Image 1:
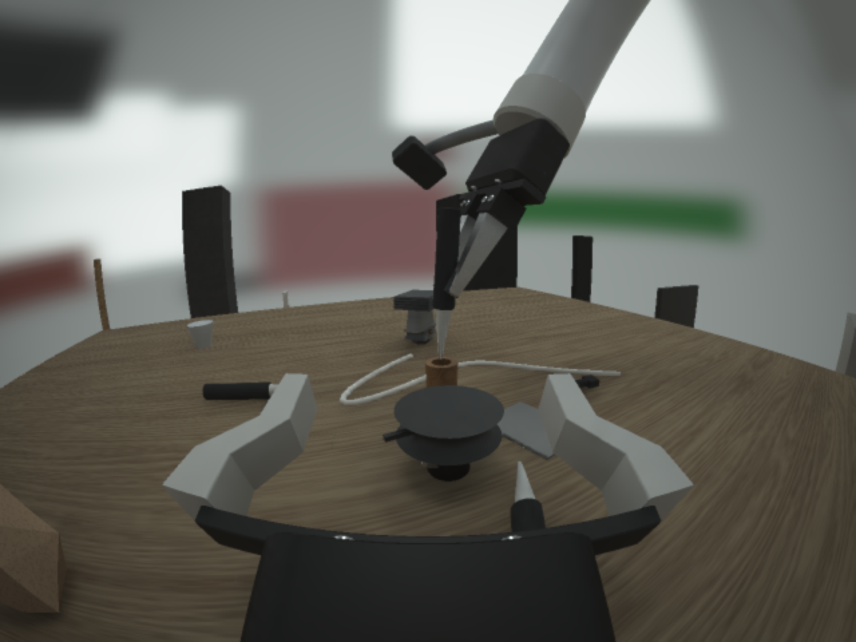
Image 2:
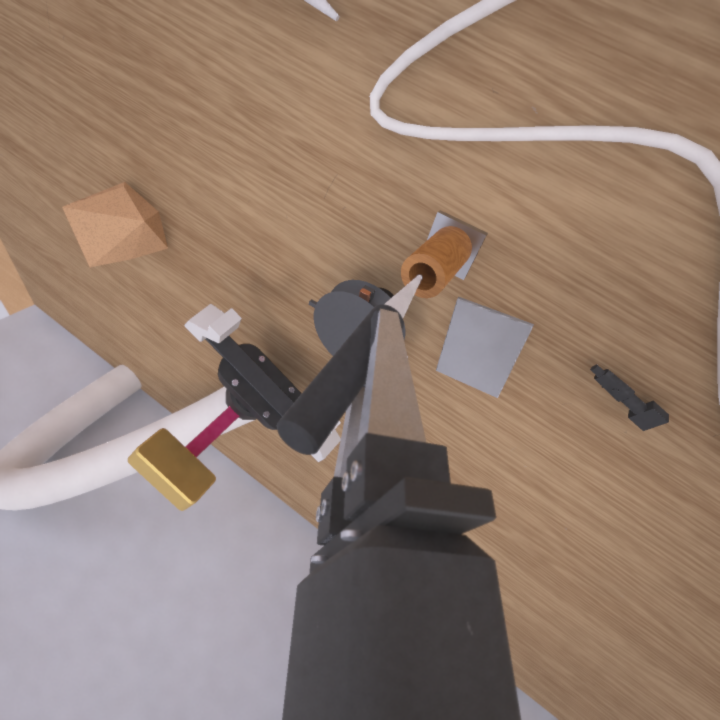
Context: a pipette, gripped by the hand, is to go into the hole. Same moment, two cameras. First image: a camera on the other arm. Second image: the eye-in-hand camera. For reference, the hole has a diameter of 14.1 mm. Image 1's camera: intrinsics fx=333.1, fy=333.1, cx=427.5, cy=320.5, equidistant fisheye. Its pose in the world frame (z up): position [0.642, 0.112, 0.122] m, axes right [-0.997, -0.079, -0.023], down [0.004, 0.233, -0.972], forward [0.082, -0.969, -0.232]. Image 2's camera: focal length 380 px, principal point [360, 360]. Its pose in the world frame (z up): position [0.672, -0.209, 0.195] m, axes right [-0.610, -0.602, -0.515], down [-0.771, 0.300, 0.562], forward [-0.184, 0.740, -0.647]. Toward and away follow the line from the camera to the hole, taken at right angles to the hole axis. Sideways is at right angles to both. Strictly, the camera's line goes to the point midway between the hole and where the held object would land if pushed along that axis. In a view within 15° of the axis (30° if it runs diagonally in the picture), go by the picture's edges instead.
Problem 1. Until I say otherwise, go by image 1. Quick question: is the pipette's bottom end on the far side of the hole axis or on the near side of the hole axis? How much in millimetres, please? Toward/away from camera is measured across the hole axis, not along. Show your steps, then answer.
Image 1: tip at [440, 358], hole at [441, 361]
Image 2: tip at [419, 277], hole at [422, 276]
Let g be the gap along the axis, d the offset away from image 1's camera, and s the offset to the right in image 1
s ≈ -0.8 mm
In image 1 it looks 2.2 mm out along the axis: 0.94 g + 0.35 d = 2.2
In image 2 it looks 0.9 mm out along the axis: 0.57 g - 0.81 d + 0.12 s = 0.9
Solving: g = 2.2 mm, d = 0.3 mm
=> 0.3 mm to the far side
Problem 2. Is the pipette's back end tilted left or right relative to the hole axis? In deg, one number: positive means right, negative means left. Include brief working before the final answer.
Tip at [440, 358]
50 mm back along its center line: [445, 286]
If it were straight, that would be at [439, 286]
The difference has a component of 5.8 px right
At about 1.52 px/mm, that's 5.8 / 1.52 = 3.8 mm
Its back end leans asin(3.8 / 50) = 4° that way, so its tip points left
=> 4
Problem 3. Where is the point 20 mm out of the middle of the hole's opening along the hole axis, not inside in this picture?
[441, 334]
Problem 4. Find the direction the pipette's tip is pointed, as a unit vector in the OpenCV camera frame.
[-0.05, 0.97, 0.23]
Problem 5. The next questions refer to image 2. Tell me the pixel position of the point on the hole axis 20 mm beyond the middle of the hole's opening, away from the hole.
[403, 295]
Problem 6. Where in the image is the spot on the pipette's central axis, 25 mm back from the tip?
[398, 305]
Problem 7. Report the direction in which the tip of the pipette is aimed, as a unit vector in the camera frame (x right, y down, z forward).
[0.47, -0.62, 0.63]
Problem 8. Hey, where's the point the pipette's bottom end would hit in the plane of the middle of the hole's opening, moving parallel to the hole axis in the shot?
[421, 275]
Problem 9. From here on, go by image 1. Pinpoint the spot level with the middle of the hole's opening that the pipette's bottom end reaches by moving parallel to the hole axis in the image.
[440, 361]
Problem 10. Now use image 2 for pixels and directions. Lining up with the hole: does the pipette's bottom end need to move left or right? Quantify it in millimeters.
0.8 mm right
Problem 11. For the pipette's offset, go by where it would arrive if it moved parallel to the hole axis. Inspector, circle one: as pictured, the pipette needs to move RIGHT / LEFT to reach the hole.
Right
